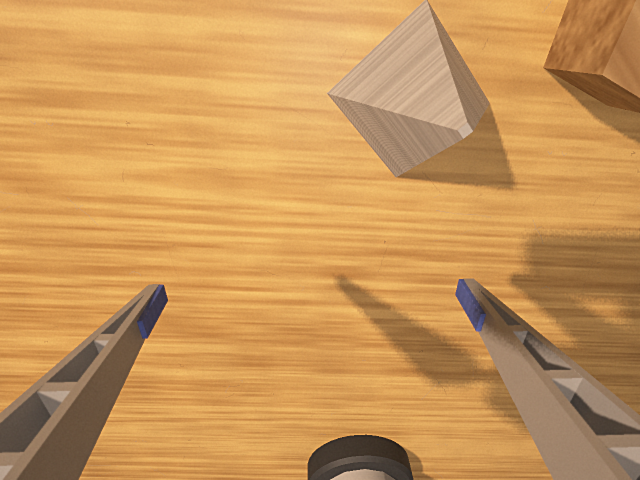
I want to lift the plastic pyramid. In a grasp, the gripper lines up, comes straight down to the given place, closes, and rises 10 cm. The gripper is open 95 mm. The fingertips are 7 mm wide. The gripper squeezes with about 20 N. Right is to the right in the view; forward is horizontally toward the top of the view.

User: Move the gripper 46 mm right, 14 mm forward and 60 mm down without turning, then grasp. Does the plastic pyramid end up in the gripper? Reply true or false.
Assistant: false
